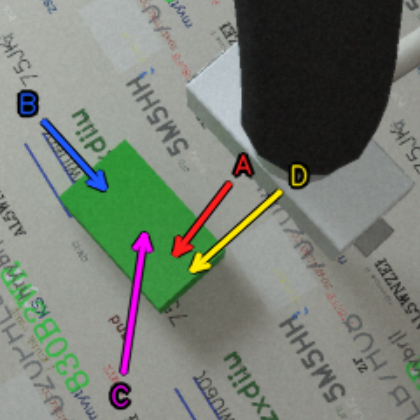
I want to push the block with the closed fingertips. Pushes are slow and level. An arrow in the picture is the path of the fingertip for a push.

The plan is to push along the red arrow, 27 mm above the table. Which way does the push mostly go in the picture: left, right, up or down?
down

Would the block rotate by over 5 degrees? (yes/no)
yes
